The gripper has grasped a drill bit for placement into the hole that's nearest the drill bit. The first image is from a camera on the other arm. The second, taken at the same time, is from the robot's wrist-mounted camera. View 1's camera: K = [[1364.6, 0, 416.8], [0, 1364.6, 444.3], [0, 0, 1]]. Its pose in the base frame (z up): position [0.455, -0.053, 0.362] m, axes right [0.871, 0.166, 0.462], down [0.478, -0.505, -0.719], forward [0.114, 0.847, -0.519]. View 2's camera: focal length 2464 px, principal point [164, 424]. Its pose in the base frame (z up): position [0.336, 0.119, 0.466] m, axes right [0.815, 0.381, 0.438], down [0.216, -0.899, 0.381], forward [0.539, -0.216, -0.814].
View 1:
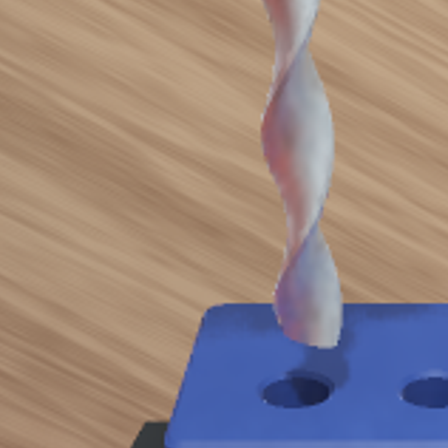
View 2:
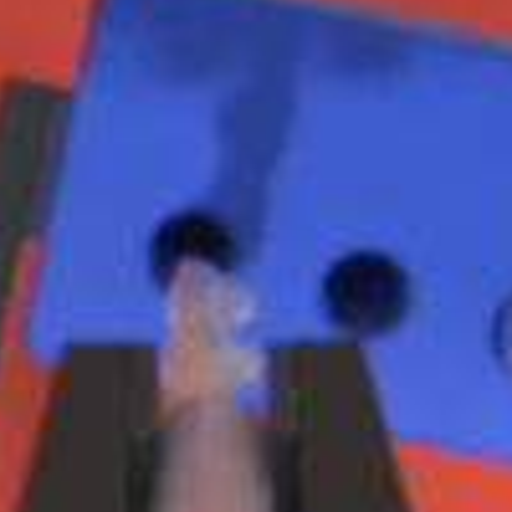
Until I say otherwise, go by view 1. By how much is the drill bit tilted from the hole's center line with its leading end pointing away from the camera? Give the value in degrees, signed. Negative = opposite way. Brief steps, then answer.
If it were straight, the drill bit would be seen about 64° from end-on
It's seen about 61° from end-on
Its rear end leans 64 - 61 = 3° toward the camera, so its leading end points away from the camera
Answer: 3
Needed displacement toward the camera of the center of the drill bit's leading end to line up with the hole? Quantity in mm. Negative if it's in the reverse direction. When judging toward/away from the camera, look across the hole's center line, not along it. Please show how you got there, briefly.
Leading end at [309, 336], hole at [295, 388]
Gap along the axis ≈ 7.7 mm
Pushed straight in, it lands at [312, 395]
Its miss has a component of 7.2 px toward the camera
Scale that way ≈ 4.06 px/mm
Offset = 7.2 / 4.06 = 1.8 mm
Answer: -1.8
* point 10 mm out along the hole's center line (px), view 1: [291, 311]
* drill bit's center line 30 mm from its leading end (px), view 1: [294, 79]
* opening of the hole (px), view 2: [191, 255]
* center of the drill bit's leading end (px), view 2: [211, 292]
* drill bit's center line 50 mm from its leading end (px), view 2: [212, 460]
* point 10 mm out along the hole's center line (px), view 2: [193, 274]
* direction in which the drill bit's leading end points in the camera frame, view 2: [0.02, -0.29, 0.96]
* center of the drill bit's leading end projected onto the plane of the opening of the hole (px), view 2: [209, 276]
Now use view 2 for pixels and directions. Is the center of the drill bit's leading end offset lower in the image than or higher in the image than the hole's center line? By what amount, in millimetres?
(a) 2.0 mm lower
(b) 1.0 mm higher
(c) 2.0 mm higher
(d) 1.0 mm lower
a
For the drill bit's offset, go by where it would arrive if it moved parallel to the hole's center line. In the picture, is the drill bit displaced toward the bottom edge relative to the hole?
Yes
